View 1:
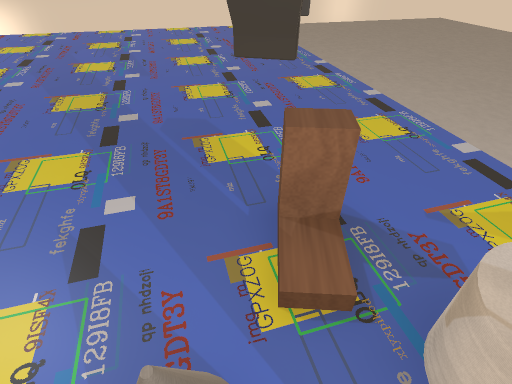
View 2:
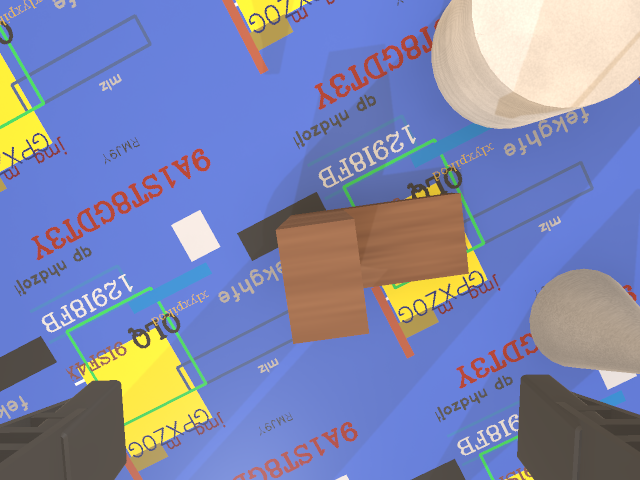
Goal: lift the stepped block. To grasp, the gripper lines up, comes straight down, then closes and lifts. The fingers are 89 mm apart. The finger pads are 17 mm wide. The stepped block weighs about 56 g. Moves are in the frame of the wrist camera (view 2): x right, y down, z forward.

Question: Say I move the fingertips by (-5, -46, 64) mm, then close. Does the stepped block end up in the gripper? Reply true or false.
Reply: true

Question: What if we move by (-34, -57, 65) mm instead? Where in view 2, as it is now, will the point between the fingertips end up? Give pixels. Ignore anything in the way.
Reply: (230, 196)

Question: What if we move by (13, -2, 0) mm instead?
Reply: (377, 408)

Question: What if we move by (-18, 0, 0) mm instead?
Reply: (244, 419)
